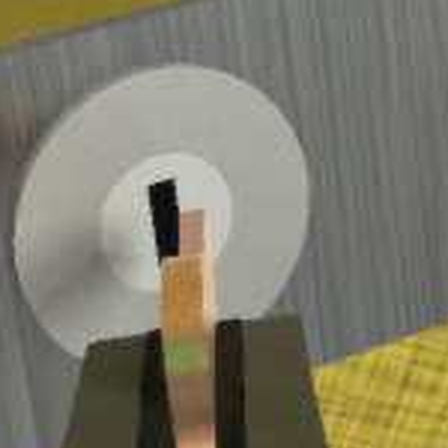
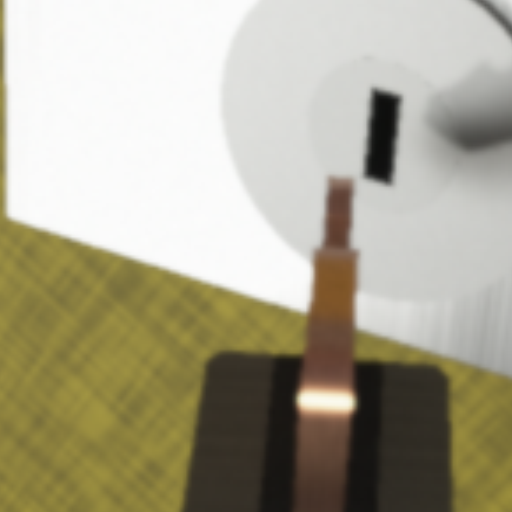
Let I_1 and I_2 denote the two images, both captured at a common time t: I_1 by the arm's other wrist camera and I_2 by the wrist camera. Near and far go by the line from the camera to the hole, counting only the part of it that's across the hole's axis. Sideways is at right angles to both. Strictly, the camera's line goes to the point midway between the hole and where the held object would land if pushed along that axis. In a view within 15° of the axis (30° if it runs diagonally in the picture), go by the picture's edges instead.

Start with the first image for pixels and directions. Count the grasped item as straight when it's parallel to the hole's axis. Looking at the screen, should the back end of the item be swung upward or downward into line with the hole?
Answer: upward

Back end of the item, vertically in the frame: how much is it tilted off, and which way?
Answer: 18°, down

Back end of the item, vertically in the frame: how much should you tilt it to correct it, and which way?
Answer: 18°, up

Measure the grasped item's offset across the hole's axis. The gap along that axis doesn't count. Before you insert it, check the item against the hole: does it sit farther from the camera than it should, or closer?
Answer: Closer

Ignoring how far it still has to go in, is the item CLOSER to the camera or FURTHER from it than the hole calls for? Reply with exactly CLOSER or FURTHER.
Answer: CLOSER

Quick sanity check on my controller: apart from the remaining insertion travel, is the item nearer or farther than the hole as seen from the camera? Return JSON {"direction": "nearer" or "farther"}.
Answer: {"direction": "nearer"}

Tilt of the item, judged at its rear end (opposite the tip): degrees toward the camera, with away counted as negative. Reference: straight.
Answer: 16°

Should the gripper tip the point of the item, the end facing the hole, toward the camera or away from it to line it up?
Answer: Toward the camera

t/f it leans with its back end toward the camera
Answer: true

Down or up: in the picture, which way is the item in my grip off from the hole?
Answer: up
